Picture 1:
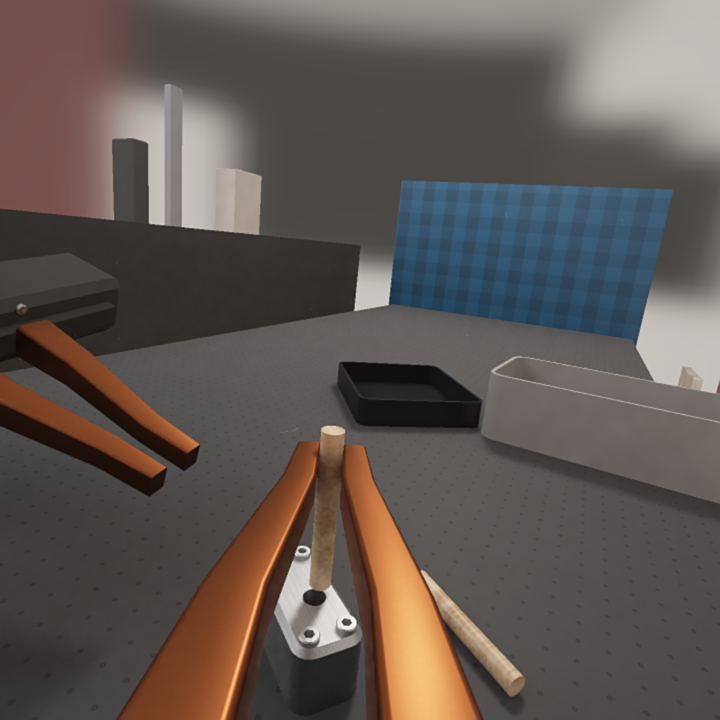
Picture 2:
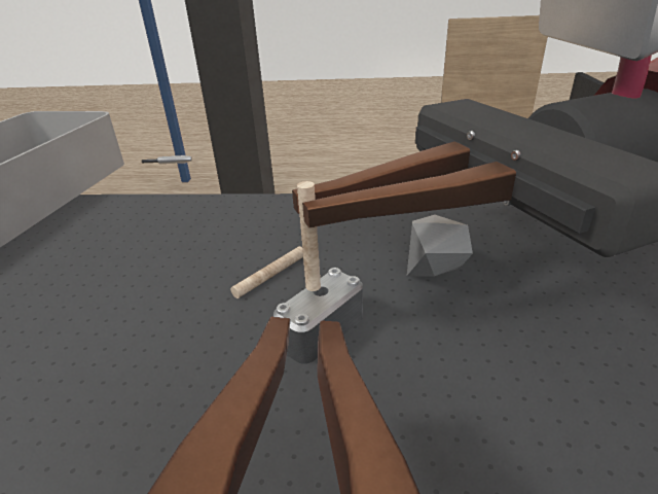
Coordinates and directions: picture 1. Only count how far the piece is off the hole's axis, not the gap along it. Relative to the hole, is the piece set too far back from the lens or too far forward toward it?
Too far back from the lens, 3.3 mm.
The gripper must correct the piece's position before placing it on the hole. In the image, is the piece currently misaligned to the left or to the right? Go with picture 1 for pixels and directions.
To the right
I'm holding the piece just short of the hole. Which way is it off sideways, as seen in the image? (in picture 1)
Right.
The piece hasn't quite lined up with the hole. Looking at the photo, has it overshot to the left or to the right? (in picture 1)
It has overshot to the right.
